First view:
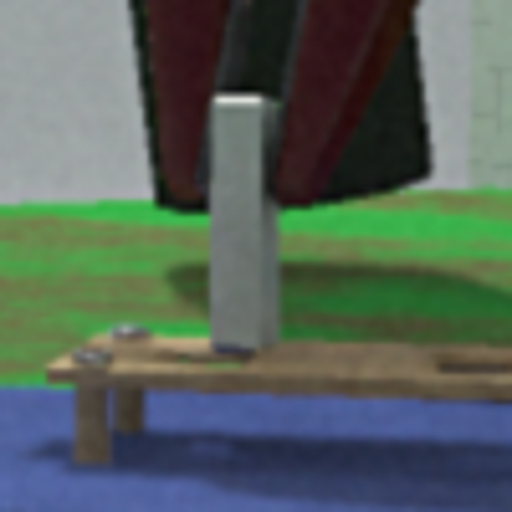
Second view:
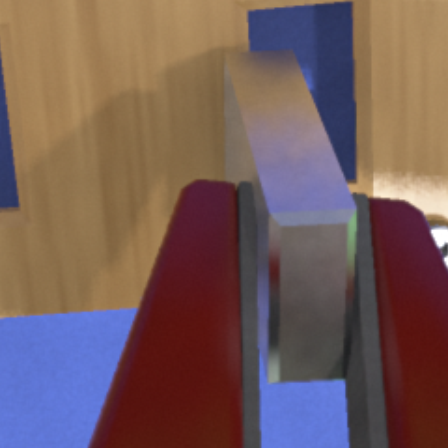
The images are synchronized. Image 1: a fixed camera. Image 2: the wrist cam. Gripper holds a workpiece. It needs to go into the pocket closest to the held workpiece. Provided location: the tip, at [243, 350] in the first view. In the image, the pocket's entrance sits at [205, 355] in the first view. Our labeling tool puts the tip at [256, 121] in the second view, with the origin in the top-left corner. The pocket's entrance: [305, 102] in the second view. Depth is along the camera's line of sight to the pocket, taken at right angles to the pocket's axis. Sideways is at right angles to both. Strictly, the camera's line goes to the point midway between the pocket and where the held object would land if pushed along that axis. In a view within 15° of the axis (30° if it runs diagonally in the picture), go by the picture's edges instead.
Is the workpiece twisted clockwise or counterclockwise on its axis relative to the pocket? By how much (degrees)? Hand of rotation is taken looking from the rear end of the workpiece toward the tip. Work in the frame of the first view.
Clockwise, 2 deg
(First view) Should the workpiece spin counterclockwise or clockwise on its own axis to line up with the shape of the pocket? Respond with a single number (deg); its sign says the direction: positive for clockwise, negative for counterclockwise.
-2
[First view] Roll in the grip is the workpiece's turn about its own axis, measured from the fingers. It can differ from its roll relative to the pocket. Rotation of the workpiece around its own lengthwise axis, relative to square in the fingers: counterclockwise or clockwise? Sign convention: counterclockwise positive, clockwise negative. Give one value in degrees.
9
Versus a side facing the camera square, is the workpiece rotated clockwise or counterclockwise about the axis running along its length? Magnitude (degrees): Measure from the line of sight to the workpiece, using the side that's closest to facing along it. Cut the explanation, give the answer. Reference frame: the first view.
Clockwise, 9 deg
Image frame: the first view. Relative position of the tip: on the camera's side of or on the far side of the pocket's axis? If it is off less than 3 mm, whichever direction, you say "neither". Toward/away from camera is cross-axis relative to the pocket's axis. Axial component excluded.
neither
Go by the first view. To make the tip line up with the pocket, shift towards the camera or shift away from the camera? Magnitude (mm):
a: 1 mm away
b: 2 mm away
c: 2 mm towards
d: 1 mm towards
d
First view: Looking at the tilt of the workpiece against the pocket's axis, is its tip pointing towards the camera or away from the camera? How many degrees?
Towards, 4 deg
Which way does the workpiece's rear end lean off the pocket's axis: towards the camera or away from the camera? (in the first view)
Away
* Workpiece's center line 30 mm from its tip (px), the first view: [246, 138]
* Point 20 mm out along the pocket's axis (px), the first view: [207, 214]
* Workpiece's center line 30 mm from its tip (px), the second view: [301, 269]
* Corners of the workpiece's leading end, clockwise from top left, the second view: [231, 56], [283, 53], [281, 183], [231, 186]
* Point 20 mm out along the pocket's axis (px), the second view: [337, 179]
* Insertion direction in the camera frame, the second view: [0.06, -0.37, 0.93]
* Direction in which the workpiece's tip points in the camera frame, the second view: [0.04, -0.43, 0.90]
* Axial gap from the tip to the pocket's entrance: 1 mm
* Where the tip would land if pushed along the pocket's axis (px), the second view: [256, 119]
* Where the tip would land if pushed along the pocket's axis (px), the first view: [243, 355]
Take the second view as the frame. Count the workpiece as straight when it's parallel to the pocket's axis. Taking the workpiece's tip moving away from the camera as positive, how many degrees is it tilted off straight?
-4°
